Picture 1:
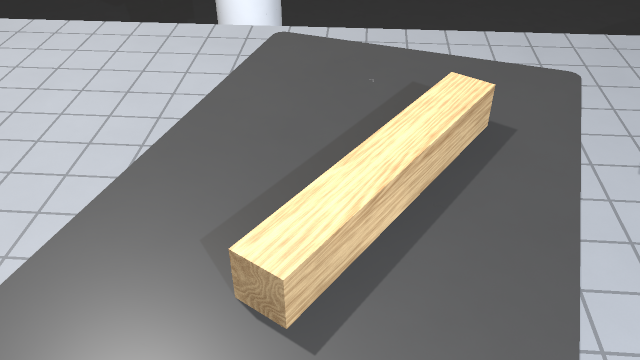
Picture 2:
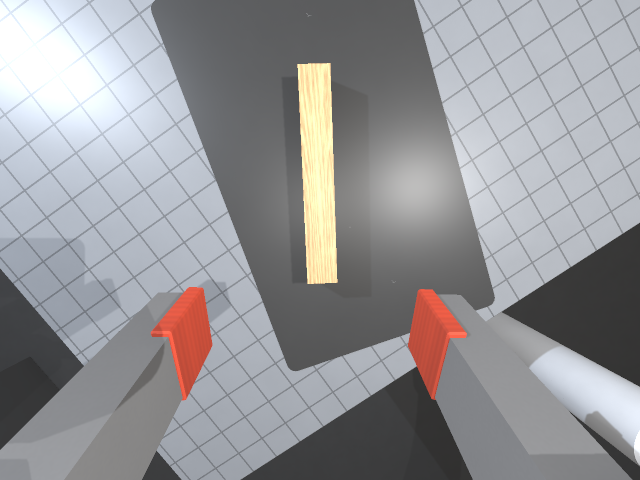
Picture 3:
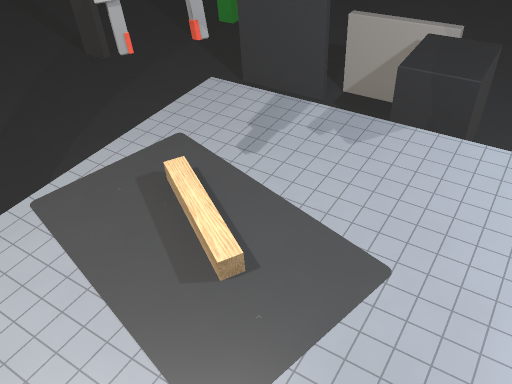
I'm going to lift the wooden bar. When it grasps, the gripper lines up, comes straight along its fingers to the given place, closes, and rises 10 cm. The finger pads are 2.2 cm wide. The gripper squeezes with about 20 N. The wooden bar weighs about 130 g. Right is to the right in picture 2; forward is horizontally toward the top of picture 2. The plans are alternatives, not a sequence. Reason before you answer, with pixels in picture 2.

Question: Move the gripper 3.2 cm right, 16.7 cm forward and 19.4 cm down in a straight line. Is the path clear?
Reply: Path of the gripper's tip: (311, 318) to (343, 83)
Height above the table: 21.2 cm to 1.8 cm
After 23.7 cm, a finger hits the wooden bar at (304, 103).
Answer: No

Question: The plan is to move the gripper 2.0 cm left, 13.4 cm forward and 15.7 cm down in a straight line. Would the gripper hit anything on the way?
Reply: Path of the gripper's tip: (311, 318) to (290, 102)
Height above the table: 21.2 cm to 5.5 cm
Nothing is in the way.
Answer: No.
